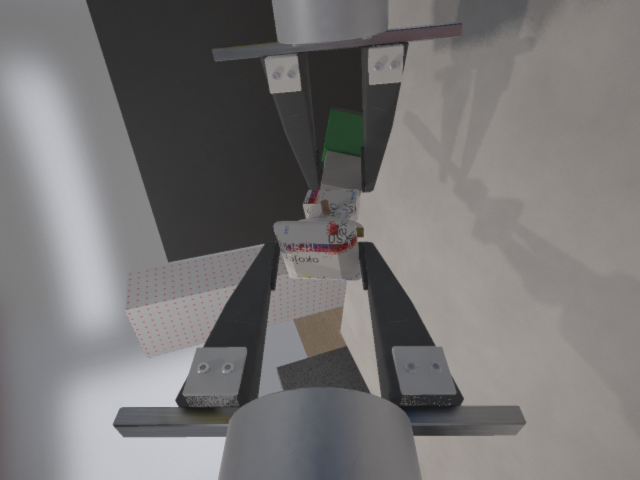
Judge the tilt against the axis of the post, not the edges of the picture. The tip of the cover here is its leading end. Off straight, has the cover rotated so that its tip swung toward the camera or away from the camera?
Away from the camera
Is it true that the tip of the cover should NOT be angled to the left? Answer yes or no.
no
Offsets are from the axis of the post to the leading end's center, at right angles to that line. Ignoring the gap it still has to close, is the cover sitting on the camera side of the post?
Yes
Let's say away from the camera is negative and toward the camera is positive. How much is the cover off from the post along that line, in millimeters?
+2 mm
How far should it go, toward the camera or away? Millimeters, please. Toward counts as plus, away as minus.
-2 mm
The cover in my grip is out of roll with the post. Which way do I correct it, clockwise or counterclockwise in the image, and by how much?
Clockwise, by 20°.
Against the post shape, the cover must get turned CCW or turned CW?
CW
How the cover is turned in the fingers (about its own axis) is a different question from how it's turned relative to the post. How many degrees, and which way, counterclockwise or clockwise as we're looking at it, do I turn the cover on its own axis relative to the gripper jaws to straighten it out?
9 degrees clockwise
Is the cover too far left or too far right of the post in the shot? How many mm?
Left, 3 mm
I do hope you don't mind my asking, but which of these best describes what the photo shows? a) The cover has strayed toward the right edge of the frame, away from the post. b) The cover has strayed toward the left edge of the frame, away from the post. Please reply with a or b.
b
